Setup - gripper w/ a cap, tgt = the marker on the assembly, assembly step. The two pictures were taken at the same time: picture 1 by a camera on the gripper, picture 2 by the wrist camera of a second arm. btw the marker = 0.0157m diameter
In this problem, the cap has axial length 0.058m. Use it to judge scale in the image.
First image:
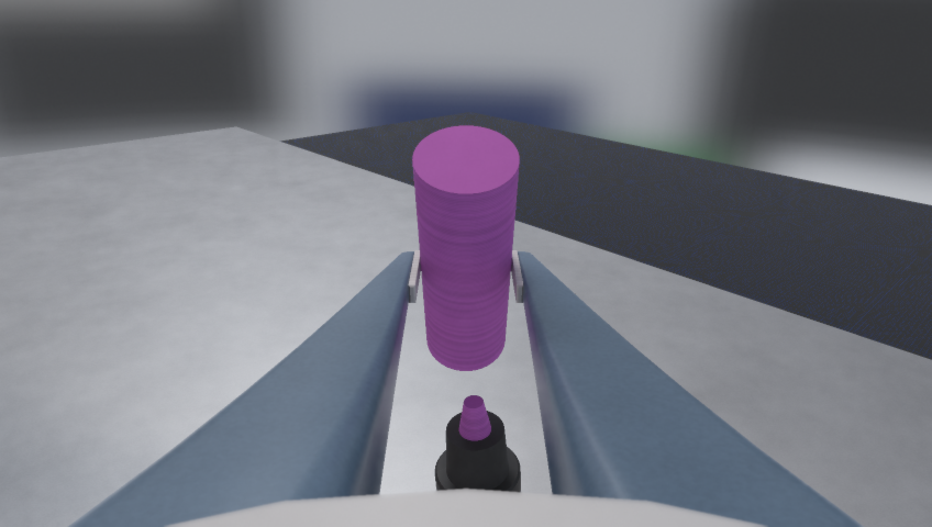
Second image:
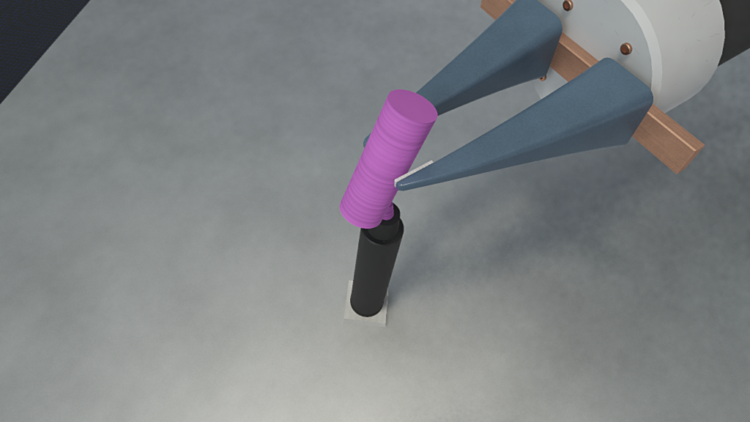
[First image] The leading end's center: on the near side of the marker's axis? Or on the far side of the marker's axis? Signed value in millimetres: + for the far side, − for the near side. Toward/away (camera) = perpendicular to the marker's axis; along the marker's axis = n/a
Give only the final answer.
+16.1

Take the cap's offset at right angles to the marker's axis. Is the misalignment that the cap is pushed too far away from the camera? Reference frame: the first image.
Yes

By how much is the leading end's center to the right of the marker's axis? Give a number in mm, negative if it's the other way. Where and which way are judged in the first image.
-0.9

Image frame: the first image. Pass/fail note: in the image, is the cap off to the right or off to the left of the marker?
Off to the left

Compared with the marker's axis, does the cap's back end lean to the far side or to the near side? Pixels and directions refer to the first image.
near side

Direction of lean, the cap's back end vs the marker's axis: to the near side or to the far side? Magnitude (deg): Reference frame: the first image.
near side, 20°

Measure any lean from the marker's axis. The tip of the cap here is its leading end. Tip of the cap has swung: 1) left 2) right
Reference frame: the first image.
1
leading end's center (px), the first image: (466, 338)
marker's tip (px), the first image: (473, 401)
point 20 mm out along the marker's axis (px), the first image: (469, 331)
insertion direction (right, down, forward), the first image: [0.05, 0.88, 0.48]
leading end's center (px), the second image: (360, 211)
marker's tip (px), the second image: (387, 203)
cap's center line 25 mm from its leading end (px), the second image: (381, 170)
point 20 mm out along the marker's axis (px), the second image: (393, 177)
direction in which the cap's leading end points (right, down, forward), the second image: [-0.35, 0.67, 0.65]
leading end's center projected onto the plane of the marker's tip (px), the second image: (359, 220)
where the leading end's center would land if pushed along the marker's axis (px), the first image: (467, 360)

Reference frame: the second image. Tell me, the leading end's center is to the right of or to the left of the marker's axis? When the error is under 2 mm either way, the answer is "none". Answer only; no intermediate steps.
left

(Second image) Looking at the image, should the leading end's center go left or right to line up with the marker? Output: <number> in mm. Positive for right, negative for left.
+11.3

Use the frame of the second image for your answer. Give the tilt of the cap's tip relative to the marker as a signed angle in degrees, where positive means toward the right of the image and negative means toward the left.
-13°

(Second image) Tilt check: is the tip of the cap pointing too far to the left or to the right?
left
